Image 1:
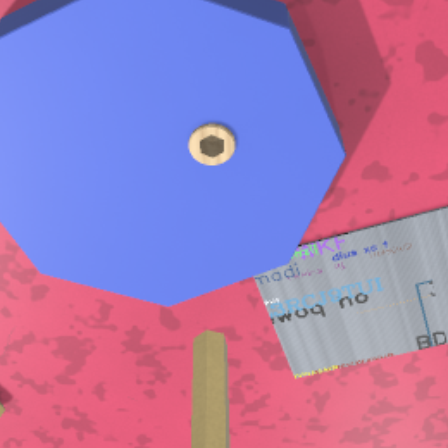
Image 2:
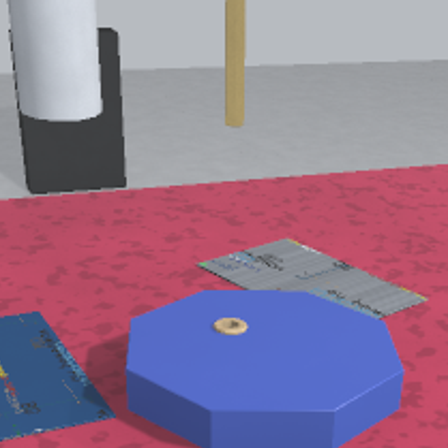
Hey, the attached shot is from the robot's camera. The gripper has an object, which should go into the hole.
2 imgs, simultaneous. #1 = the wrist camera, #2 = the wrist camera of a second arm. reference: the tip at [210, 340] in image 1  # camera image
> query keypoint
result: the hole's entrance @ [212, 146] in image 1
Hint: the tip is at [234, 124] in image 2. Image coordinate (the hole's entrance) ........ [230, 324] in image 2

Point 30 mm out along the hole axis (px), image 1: [212, 218]
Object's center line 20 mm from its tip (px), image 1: [210, 430]
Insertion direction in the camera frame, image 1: [0.00, -0.59, 0.81]
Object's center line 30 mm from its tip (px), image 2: [235, 16]
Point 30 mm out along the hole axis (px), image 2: [231, 240]
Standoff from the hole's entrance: 66.7 mm
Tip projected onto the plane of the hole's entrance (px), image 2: [231, 324]
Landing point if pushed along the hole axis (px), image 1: [210, 147]

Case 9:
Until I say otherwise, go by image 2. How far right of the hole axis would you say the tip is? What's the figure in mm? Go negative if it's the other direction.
+0.5

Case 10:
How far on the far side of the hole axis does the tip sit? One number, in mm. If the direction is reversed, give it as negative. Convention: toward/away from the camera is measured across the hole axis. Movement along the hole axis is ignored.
-0.2
